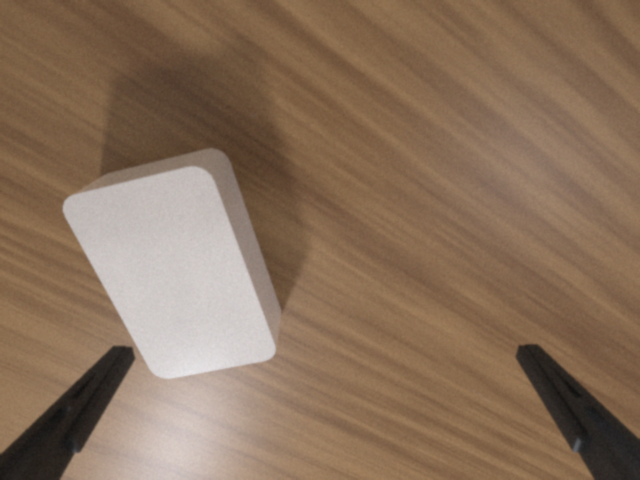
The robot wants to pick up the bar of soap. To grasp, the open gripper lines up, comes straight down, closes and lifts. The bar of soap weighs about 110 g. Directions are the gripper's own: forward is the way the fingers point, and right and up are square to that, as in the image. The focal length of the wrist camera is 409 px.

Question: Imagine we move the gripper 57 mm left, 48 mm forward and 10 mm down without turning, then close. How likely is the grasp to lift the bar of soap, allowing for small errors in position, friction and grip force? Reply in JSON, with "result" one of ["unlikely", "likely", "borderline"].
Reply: {"result": "borderline"}

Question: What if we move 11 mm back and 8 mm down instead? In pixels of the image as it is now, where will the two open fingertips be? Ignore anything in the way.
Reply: [124, 401] and [527, 400]
